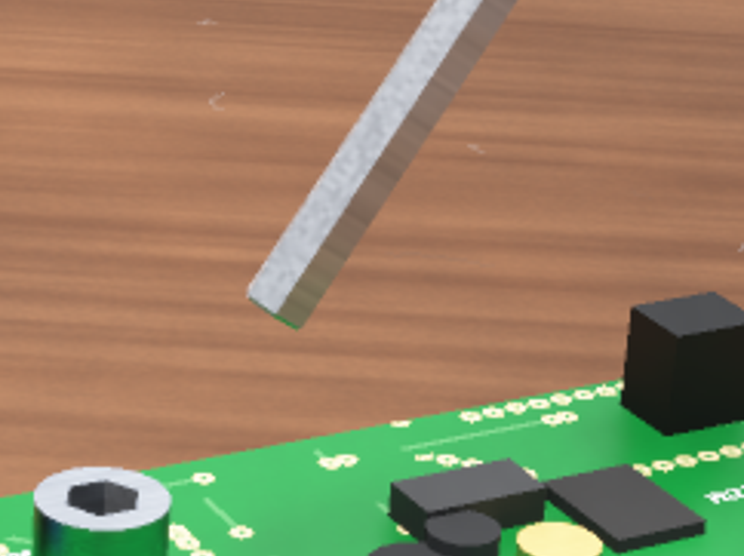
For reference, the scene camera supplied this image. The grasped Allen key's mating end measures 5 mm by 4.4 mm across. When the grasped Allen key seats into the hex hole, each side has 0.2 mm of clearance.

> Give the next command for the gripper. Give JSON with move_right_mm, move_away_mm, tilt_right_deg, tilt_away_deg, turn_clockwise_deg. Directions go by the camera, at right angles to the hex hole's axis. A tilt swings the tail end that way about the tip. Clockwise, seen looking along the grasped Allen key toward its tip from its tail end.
{"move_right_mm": -10.7, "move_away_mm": -6.2, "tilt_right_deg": -30, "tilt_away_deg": -17, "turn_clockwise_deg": -2}

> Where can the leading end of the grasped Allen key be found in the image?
(271, 312)

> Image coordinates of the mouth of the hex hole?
(102, 497)

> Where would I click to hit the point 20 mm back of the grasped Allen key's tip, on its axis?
(432, 68)

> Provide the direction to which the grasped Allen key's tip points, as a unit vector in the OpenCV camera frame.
[-0.55, 0.83, 0.05]

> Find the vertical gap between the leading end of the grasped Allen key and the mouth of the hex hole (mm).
11.7 mm

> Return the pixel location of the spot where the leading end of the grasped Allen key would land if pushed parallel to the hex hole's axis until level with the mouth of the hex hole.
(261, 465)

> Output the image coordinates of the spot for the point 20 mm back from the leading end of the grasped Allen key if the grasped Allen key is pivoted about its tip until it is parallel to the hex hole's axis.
(290, 35)
